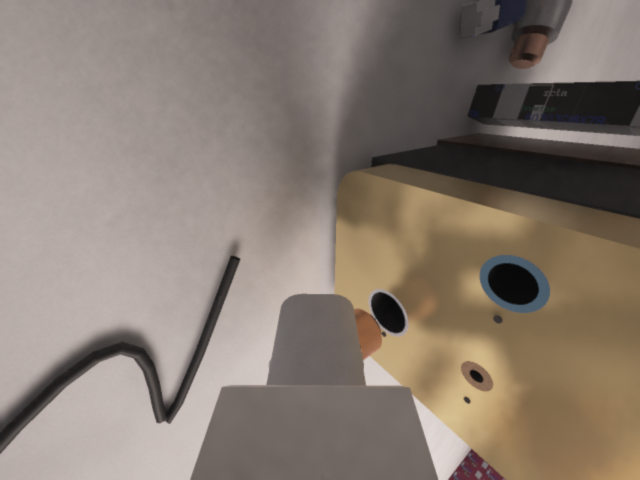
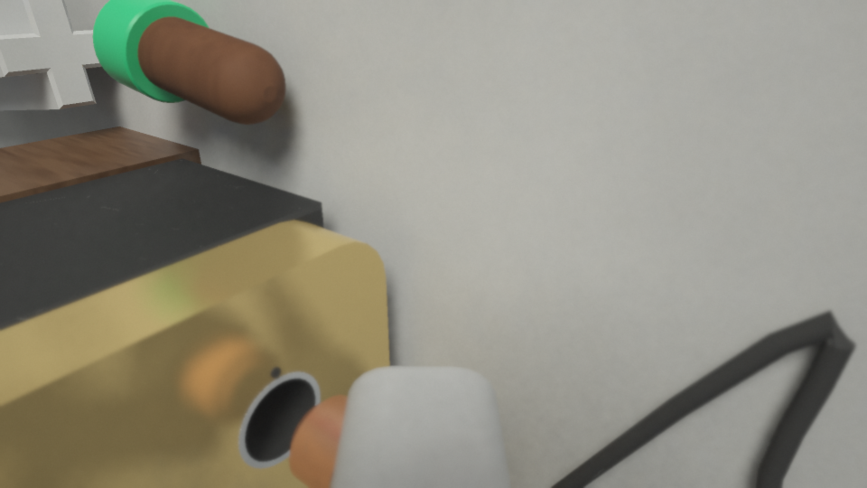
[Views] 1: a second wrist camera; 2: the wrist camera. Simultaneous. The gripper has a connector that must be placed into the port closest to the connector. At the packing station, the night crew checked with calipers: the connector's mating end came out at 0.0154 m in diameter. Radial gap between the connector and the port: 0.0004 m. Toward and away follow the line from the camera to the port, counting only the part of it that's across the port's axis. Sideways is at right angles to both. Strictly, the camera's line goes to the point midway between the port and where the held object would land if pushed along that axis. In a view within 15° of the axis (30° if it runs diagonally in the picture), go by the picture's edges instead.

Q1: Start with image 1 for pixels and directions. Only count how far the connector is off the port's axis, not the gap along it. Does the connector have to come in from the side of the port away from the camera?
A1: Yes
